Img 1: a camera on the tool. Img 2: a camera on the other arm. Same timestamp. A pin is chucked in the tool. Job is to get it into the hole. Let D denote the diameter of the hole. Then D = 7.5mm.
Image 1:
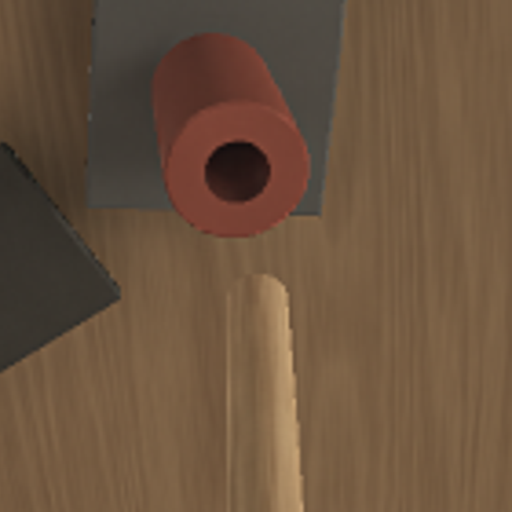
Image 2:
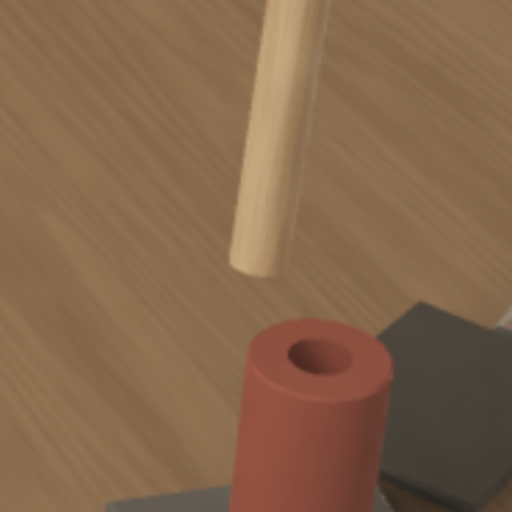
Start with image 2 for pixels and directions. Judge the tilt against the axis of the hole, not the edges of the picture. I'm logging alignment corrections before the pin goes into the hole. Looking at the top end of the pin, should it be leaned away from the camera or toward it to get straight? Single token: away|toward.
toward
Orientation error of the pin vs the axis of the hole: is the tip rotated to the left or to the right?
left
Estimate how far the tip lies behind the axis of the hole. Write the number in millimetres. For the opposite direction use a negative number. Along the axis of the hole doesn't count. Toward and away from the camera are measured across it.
11.3
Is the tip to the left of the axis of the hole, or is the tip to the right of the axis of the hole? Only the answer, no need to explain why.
left
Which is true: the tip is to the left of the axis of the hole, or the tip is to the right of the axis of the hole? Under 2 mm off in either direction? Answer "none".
left
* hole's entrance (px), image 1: (237, 172)
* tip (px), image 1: (257, 299)
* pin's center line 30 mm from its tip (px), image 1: (263, 480)
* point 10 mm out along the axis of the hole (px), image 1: (248, 207)
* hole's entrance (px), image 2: (320, 356)
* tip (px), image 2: (258, 264)
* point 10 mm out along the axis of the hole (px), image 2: (330, 281)
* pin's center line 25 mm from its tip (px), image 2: (289, 61)
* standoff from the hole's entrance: 4.3 mm
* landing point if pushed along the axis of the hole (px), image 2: (255, 295)
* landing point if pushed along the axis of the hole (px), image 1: (252, 281)
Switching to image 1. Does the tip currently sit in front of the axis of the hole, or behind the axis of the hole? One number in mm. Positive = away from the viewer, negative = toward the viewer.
13.9
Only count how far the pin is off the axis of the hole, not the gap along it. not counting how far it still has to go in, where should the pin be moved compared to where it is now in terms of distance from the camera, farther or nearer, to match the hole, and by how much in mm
nearer, 13.9 mm
